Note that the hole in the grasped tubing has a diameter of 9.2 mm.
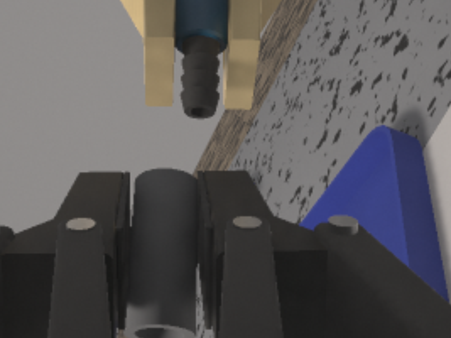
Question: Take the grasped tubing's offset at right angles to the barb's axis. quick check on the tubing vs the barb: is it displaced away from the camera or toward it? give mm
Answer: toward the camera, 2 mm
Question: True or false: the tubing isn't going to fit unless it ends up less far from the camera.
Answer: False
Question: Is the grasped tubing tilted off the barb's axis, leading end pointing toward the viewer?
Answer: no
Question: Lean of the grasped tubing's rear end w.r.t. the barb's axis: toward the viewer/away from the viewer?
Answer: toward
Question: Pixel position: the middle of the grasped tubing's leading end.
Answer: (166, 182)
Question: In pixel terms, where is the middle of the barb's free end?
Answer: (199, 111)
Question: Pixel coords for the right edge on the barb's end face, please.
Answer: (215, 112)
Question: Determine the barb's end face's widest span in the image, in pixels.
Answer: 31 px
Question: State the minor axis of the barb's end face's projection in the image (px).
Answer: 14 px
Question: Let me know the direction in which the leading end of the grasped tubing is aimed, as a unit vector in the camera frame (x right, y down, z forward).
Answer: [0.05, -0.83, 0.56]
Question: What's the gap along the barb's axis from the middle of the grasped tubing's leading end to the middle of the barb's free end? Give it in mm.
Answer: 17 mm
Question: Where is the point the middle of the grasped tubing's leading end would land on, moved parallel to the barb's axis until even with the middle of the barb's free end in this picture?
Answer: (169, 106)
